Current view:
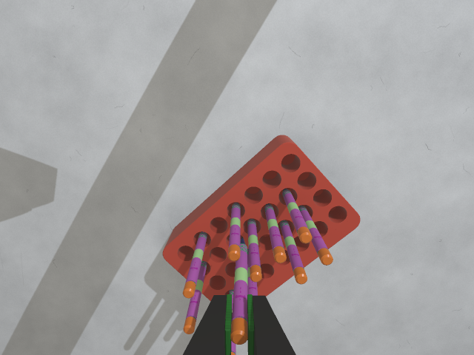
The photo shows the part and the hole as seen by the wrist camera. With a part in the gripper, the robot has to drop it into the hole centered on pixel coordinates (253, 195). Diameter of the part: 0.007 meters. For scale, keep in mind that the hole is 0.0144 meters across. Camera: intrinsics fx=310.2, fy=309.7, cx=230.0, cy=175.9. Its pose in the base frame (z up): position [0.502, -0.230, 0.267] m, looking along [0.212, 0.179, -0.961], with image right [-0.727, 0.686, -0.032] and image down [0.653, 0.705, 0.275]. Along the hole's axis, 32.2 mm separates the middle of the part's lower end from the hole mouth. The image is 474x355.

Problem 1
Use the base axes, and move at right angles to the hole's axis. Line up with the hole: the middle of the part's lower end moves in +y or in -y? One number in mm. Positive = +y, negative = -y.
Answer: -8.3
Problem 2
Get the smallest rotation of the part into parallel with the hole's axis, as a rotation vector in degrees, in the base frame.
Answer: [-2, 0, 0]
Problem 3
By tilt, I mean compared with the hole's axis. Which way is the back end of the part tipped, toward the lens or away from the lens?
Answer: Toward the lens
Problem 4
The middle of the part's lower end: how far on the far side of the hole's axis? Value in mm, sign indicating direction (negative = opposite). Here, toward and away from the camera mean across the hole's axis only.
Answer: 18.8
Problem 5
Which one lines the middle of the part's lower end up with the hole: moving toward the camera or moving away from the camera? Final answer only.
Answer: toward
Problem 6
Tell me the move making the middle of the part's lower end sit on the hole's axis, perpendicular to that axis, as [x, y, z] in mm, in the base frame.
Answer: [-19.7, -8.3, 0.0]
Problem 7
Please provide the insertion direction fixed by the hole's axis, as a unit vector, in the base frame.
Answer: [0.00, 0.00, -1.00]
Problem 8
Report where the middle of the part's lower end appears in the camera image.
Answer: (242, 237)
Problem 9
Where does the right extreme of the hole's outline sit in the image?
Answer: (262, 194)
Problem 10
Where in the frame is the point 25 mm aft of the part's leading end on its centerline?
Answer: (241, 254)
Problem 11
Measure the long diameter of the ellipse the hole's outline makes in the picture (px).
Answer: 18
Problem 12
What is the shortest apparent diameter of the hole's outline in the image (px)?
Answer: 17
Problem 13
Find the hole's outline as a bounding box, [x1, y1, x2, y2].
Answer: [244, 186, 262, 203]
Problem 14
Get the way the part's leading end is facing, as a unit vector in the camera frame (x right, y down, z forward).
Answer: [0.05, -0.25, 0.97]
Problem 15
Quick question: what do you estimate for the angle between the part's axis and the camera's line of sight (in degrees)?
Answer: 25
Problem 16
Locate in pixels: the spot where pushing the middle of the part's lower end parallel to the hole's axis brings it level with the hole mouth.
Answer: (242, 218)
